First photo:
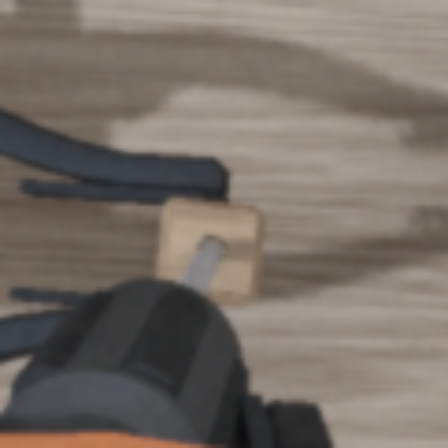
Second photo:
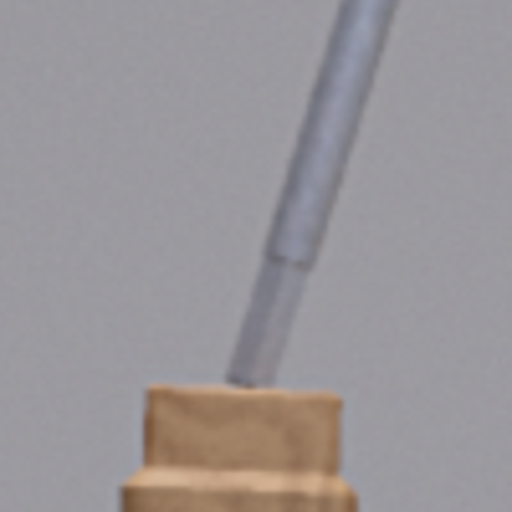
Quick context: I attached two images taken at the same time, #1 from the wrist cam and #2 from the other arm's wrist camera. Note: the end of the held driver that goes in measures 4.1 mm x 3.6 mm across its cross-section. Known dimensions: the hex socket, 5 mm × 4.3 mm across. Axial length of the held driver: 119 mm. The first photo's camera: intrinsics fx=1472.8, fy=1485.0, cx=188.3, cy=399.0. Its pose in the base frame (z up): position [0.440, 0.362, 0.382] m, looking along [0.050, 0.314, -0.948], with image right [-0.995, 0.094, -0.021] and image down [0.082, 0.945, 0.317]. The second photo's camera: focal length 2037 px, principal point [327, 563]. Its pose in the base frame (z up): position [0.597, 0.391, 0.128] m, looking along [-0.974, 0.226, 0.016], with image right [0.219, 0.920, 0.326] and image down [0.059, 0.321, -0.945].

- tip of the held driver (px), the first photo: [212, 250]
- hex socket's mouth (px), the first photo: [212, 248]
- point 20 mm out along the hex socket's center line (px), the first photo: [216, 240]
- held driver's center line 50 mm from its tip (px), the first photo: [177, 319]
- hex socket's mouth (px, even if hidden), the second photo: [243, 397]
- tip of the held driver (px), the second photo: [247, 388]
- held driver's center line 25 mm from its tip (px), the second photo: [348, 65]
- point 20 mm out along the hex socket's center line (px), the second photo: [255, 131]
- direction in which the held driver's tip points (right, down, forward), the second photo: [-0.30, 0.95, 0.08]
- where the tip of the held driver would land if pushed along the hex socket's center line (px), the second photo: [247, 397]
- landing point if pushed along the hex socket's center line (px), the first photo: [212, 250]
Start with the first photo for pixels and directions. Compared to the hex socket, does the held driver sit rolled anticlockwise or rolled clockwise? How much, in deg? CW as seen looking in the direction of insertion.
Can't tell exactly from this view: somewhere between 4° clockwise and 31° anticlockwise. I'd look again from closer, or from another side.
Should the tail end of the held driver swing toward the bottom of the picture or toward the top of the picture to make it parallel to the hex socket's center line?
up
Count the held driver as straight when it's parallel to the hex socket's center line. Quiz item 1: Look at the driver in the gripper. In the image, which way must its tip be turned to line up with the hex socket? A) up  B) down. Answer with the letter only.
B
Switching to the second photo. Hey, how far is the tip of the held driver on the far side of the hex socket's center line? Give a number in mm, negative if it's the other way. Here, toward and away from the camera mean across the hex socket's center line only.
0.0
